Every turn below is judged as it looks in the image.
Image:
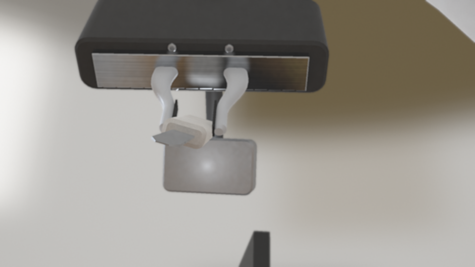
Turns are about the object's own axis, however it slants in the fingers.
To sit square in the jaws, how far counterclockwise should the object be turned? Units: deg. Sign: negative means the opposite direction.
15
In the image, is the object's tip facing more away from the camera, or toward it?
Toward
